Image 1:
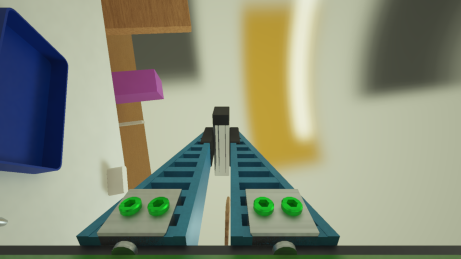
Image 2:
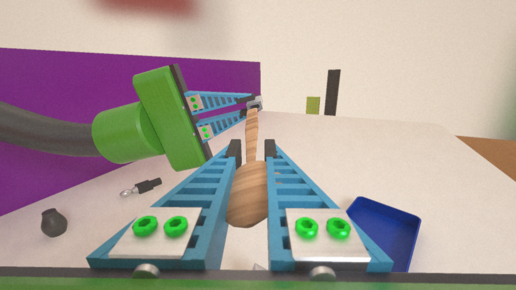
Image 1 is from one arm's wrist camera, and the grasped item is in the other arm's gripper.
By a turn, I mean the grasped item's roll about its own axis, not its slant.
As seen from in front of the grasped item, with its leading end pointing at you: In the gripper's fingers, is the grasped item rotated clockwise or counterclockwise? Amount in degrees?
18 degrees clockwise

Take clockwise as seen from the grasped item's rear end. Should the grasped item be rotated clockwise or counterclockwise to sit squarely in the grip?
Clockwise
